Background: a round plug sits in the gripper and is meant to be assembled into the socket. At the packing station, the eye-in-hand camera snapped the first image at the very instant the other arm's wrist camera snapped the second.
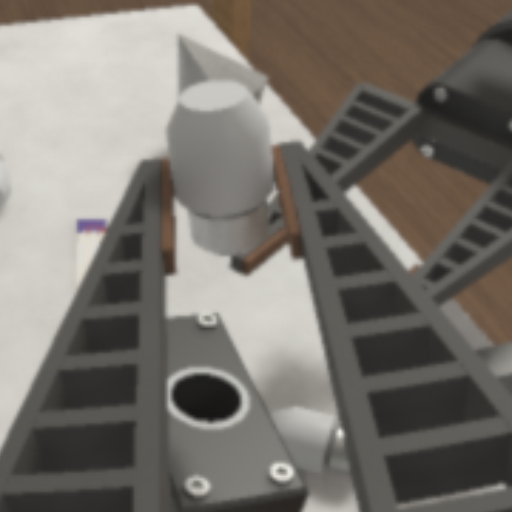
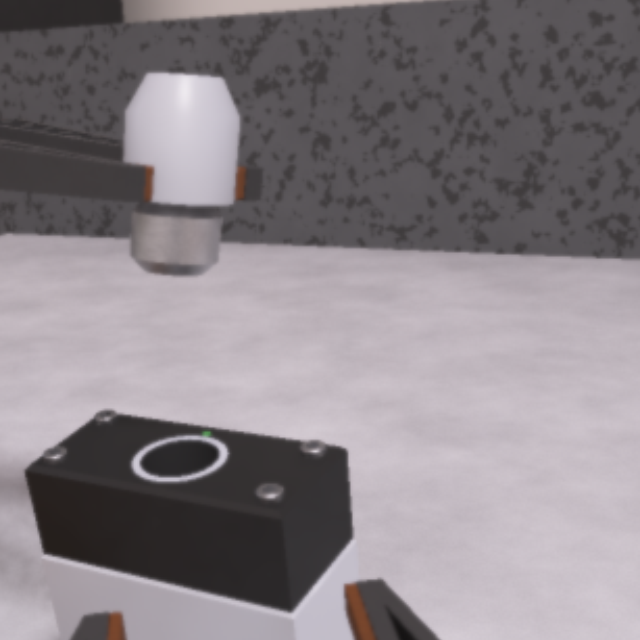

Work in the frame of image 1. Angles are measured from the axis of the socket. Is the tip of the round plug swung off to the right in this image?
Yes.
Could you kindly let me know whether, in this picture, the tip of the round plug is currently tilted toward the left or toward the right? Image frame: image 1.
The tip is tilted toward the right.
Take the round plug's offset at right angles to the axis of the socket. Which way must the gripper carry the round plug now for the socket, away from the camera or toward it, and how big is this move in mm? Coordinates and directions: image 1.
Toward the camera, 6.3 mm.
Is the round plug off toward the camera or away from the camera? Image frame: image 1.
away from the camera
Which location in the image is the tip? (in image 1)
(231, 240)
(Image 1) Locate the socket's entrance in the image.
(206, 397)
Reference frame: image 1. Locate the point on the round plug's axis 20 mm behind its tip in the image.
(222, 164)
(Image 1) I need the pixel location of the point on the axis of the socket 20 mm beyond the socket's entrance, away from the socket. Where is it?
(218, 338)
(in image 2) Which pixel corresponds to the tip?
(173, 271)
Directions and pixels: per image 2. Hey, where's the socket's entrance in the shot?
(179, 458)
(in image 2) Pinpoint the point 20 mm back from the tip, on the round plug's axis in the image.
(179, 167)
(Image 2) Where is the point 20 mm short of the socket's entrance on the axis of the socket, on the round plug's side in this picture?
(167, 376)
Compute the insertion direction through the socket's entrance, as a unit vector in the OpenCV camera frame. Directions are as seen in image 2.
[0.13, 0.86, 0.49]
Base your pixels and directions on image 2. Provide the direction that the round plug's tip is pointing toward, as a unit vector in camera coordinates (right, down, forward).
[-0.07, 0.94, 0.34]
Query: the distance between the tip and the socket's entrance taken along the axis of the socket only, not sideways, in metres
0.0442
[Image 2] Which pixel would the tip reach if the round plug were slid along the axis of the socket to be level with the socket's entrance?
(201, 464)
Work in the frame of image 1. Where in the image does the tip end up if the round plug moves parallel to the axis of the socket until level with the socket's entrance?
(203, 379)
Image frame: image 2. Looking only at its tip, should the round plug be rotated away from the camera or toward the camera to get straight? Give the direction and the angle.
Away from the camera, 9°
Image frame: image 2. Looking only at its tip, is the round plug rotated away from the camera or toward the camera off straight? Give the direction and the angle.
Toward the camera, 9°
